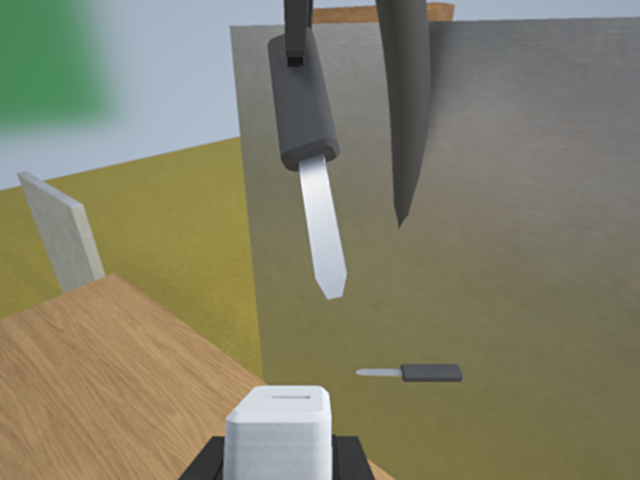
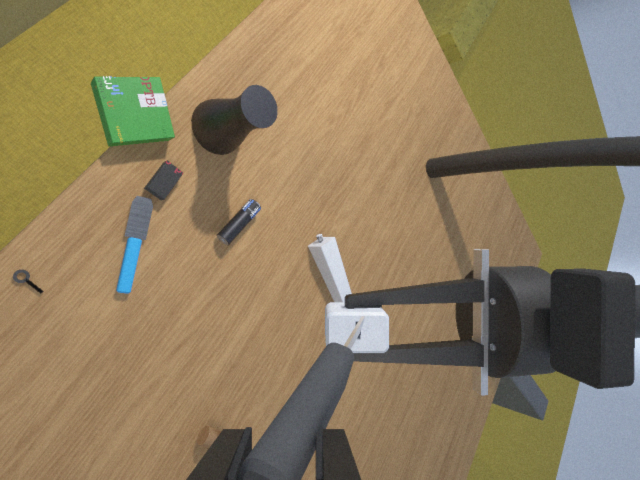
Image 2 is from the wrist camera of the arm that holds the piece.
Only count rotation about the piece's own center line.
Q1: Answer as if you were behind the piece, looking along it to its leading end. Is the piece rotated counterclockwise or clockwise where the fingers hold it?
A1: Clockwise
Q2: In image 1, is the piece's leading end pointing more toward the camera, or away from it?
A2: Toward
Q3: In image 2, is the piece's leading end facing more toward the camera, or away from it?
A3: Away
